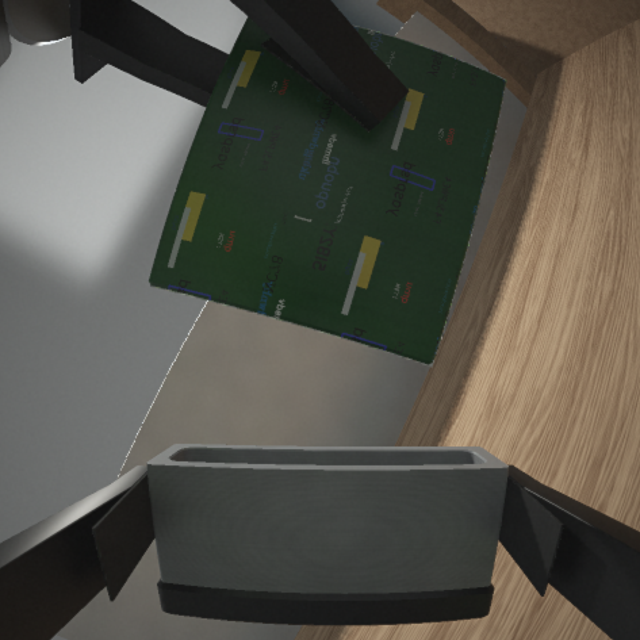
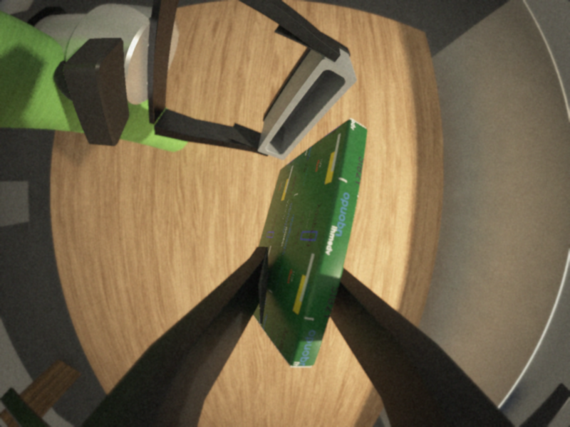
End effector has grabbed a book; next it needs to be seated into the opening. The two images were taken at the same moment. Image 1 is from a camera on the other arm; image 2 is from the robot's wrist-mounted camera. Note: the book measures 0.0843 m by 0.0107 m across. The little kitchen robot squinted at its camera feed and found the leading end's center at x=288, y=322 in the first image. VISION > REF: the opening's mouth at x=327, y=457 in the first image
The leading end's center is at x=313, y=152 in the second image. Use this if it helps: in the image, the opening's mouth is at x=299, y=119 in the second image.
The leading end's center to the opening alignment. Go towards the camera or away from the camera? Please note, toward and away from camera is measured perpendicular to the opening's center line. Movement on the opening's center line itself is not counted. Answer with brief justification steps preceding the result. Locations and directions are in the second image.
The second image: leading end at x=313, y=152, opening at x=299, y=119
The first image: leading end at x=288, y=322, opening at x=327, y=457
Let g be the gap along the axis, d the offset away from the second image's camera, and s the offset to the right in the second image
s ≈ 9.5 mm
In the second image it looks 18.7 mm out along the axis: 0.66 g + 0.75 d - 0.03 s = 18.7
In the first image it looks 37.3 mm out along the axis: 0.97 g + 0.13 d + 0.22 s = 37.3
Solving: g = 37.3 mm, d = -7.5 mm
Final answer: away
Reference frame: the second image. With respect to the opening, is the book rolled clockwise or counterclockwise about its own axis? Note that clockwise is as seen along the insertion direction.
counterclockwise
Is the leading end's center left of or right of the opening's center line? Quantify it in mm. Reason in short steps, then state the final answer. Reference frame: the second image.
Leading end at x=313, y=152, opening at x=299, y=119
Gap along the axis ≈ 37.4 mm
Pushed straight in, it lands at x=313, y=111
Its miss has a component of 13.8 px right
Scale that way ≈ 1.45 px/mm
Offset = 13.8 / 1.45 = 9.5 mm
Final answer: right, 9.5 mm
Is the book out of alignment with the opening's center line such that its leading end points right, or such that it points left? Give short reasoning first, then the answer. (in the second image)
Leading end at x=313, y=152
50 mm back along its center line: x=291, y=237
If it were straight, that would be at x=311, y=236
The difference has a component of 19.7 px left
At about 2.03 px/mm, that's 19.7 / 2.03 = 9.7 mm
Its tail end leans asin(9.7 / 50) = 11° that way, so its leading end points right
Final answer: right
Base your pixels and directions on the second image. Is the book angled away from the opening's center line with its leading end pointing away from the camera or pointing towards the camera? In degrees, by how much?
towards, 13 degrees
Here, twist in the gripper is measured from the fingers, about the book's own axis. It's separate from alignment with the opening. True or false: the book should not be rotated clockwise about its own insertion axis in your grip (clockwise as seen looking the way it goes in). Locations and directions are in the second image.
True
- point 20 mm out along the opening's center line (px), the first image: x=328, y=385
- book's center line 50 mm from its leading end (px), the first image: x=338, y=161
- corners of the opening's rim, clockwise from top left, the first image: x=166, y=460, x=184, y=447, x=471, y=449, x=489, y=463
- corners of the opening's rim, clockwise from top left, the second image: x=325, y=67, x=347, y=80, x=281, y=155, x=264, y=149
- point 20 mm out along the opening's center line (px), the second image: x=298, y=139
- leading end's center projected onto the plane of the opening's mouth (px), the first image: x=289, y=452
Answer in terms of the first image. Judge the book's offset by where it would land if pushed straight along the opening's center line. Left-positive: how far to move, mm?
-11.0 mm
